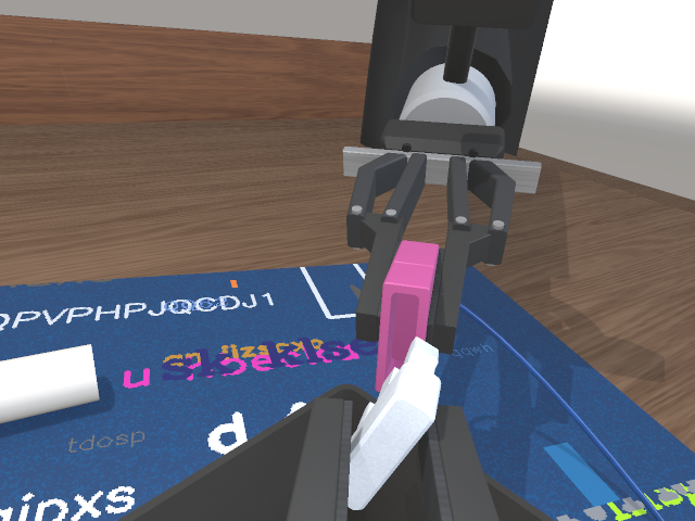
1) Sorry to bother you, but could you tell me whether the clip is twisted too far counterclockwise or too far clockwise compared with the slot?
Clockwise
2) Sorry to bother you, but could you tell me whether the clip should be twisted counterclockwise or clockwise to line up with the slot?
Counterclockwise
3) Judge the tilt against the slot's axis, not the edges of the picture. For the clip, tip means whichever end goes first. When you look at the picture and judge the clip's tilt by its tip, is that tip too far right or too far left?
The tip is too far right.
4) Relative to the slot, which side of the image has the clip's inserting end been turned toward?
Right
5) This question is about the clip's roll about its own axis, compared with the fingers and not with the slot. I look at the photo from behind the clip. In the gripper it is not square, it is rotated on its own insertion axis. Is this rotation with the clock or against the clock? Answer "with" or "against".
with
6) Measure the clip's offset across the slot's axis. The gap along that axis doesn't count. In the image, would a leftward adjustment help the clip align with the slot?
Yes
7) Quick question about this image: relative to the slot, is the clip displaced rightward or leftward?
It's displaced rightward.
